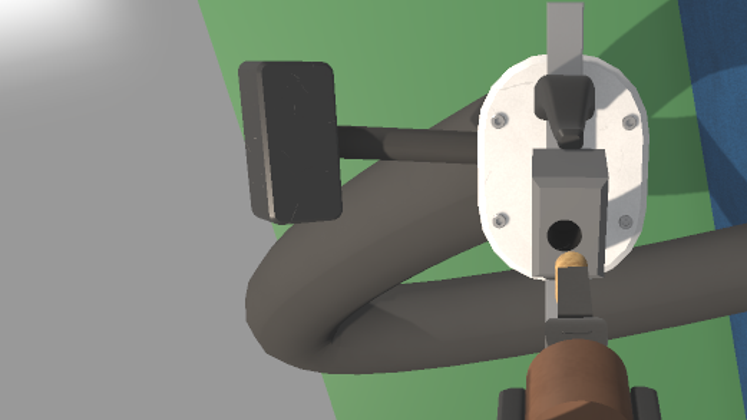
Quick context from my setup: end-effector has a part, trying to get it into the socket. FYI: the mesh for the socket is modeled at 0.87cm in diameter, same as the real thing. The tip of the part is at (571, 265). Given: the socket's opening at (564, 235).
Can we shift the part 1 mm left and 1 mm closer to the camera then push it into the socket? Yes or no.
Yes. It's already straight, so go ahead.
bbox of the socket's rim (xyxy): [547, 219, 582, 251]
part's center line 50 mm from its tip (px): (577, 394)
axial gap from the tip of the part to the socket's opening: 13 mm
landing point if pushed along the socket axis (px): (570, 239)
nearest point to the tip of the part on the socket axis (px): (565, 261)
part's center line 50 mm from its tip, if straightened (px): (577, 394)
